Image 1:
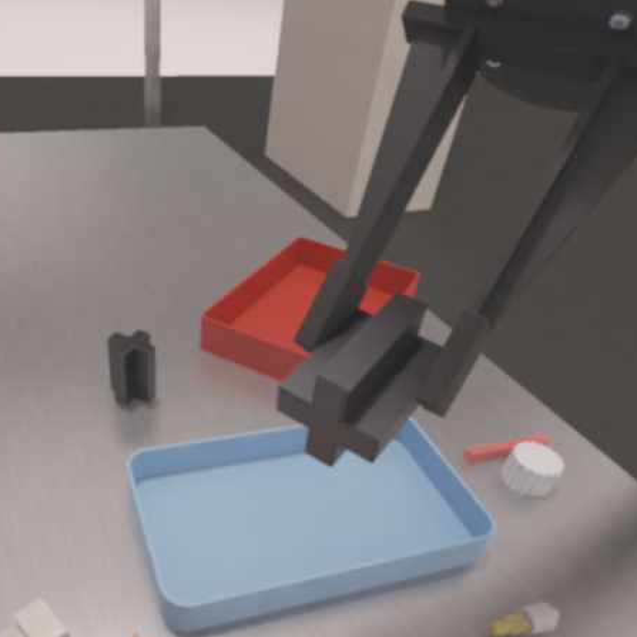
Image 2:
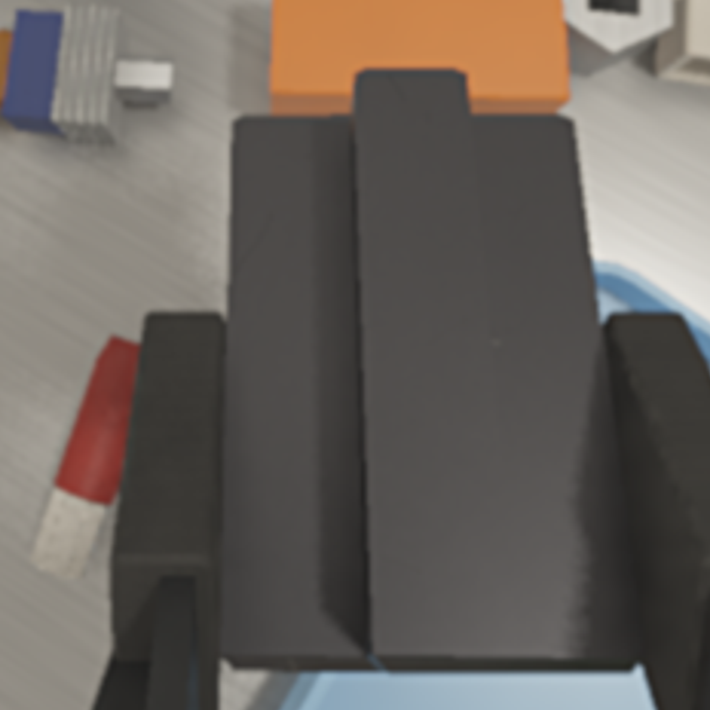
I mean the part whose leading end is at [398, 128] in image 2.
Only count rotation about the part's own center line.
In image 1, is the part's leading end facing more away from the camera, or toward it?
toward
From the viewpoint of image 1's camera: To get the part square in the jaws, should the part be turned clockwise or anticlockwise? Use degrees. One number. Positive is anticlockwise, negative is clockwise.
2
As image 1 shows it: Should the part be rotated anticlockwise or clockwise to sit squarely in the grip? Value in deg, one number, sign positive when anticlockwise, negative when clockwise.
2
